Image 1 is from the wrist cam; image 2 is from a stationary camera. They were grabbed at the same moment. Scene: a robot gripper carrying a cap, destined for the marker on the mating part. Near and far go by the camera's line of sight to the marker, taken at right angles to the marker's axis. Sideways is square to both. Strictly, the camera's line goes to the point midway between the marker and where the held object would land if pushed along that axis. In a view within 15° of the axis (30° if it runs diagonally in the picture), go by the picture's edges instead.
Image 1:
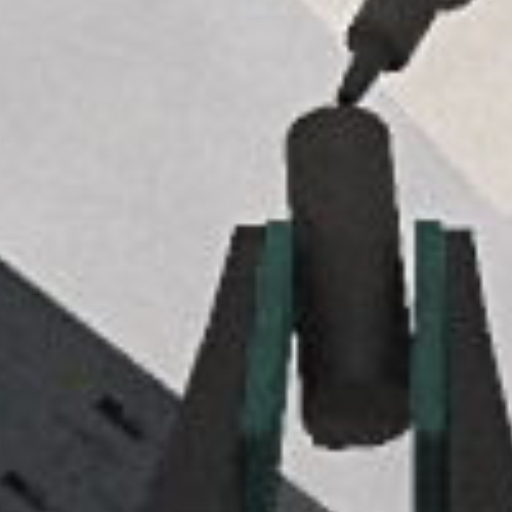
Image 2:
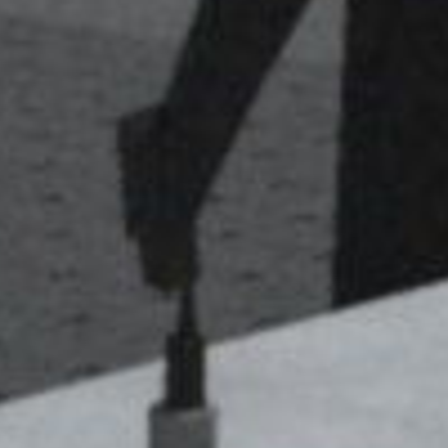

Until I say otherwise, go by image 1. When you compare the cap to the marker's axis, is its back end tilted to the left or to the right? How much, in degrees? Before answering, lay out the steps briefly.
Leading end at (337, 139)
30 mm back along its center line: (358, 400)
If it were straight, that would be at (204, 371)
The difference has a component of 147.9 px to the right
At about 11.92 px/mm, that's 147.9 / 11.92 = 12.4 mm
Its back end leans asin(12.4 / 30) = 24° that way, so its leading end points to the left
Answer: 24° right
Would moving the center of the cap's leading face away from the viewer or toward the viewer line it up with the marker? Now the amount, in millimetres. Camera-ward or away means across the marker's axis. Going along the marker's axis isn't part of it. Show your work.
Image 1: leading end at (337, 139), marker at (345, 101)
Image 2: leading end at (170, 275), marker at (187, 288)
Let g be the gap along the axis, d the offset away from image 1's camera, and s the offset to the right in image 1
s ≈ 1.1 mm
In image 1 it looks 3.4 mm out along the axis: 0.74 g + 0.68 d = 3.4
In image 2 it looks -3.0 mm across the axis (right is positive): -0.9 d - 0.44 s = -3.0
Solving: g = 2.0 mm, d = 2.8 mm
Answer: 2.8 mm toward
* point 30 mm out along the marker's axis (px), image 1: (213, 330)
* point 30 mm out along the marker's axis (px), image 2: (194, 110)
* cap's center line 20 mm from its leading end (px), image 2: (163, 178)
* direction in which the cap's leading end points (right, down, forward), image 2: [0.12, 0.76, 0.63]
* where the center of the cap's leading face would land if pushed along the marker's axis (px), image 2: (170, 287)
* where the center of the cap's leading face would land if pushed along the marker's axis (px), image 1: (345, 124)
